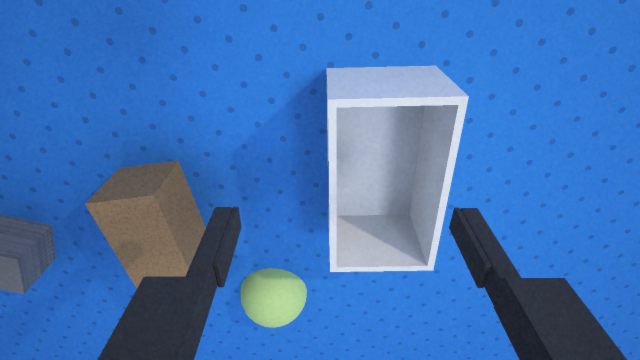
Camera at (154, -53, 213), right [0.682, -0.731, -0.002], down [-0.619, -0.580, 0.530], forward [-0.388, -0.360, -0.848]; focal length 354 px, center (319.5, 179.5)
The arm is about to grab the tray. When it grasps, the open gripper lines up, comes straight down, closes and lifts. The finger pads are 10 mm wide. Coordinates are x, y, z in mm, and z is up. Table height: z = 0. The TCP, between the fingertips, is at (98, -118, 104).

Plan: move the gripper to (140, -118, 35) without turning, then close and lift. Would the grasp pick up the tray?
Yes
